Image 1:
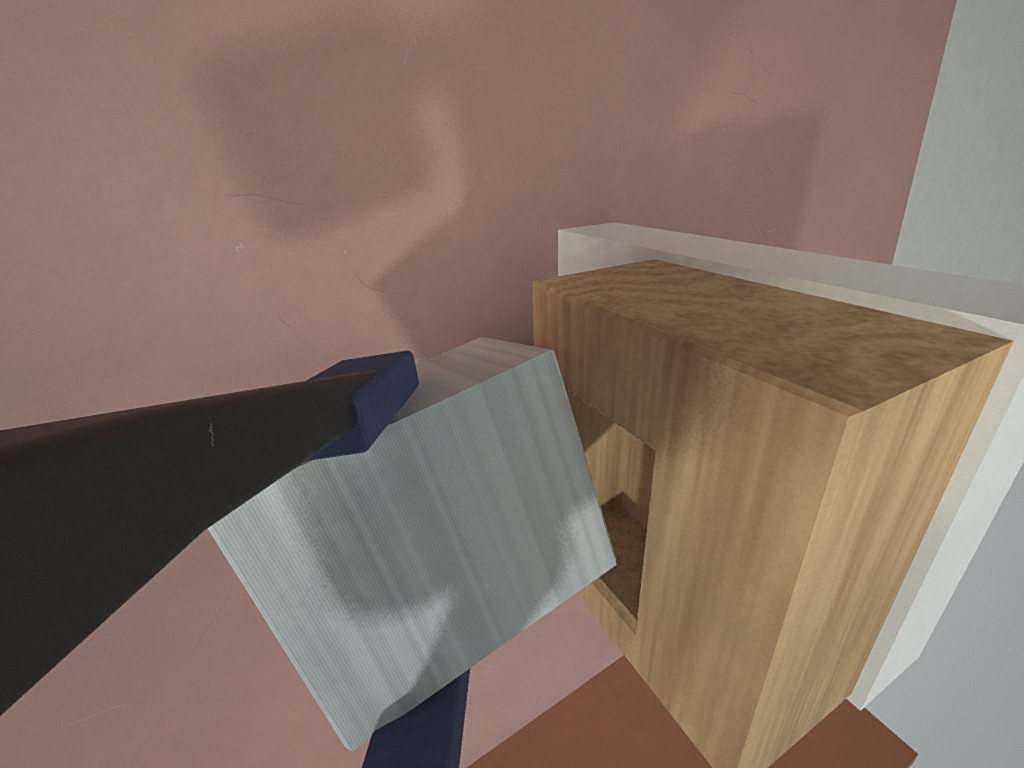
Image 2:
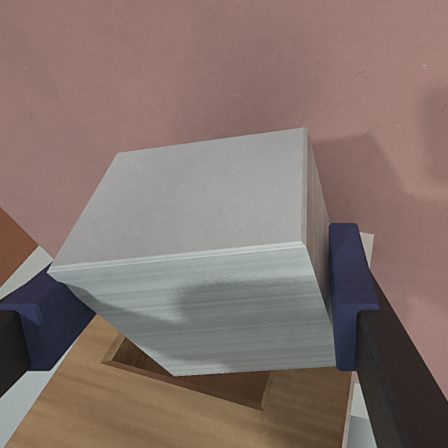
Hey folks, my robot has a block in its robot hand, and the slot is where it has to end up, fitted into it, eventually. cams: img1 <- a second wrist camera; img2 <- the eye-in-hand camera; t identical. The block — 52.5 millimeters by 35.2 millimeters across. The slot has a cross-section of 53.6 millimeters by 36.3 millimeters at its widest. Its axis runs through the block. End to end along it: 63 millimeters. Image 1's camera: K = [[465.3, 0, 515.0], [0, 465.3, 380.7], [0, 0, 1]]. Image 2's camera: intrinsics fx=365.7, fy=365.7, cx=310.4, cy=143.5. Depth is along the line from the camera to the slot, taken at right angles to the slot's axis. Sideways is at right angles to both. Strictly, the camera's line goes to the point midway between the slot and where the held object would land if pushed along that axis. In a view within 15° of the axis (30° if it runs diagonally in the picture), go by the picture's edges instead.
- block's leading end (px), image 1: (547, 441)
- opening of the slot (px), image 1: (591, 502)
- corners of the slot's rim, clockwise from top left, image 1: (554, 387), (648, 453), (631, 623), (555, 535)
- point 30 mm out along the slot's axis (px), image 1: (489, 546)
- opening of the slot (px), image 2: (206, 323)
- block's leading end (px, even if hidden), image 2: (263, 313)
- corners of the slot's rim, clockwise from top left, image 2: (165, 263), (291, 292), (260, 402), (109, 358)
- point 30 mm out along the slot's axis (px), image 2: (188, 281)
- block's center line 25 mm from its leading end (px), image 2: (241, 275)
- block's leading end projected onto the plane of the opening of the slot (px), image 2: (266, 327)
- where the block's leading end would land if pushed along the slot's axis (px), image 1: (585, 428)
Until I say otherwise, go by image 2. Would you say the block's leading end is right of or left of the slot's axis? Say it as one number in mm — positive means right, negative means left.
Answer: 18.8
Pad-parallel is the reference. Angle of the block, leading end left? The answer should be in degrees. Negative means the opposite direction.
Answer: -10
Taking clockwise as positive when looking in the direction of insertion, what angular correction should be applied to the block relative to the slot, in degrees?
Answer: 13°
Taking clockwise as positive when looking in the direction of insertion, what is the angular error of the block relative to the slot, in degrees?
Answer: -13°
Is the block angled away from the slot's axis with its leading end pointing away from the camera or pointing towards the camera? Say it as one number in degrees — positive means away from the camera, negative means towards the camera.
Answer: -5
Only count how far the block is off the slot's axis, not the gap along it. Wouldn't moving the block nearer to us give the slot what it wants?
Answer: No
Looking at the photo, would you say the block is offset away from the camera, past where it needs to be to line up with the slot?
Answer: No
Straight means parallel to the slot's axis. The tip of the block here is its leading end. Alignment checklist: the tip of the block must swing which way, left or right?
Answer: left
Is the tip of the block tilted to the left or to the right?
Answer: The tip is tilted to the right.
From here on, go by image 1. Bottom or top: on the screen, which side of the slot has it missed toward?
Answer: top
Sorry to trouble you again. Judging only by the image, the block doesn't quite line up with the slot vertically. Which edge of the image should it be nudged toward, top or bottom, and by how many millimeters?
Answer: Bottom, 18.1 mm
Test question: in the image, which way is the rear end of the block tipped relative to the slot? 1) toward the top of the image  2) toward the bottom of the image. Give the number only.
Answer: 2
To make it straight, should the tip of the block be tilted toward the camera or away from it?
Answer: The tip should be tilted 5° away from the camera.
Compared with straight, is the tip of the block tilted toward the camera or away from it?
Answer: The tip is tilted 5° toward the camera.
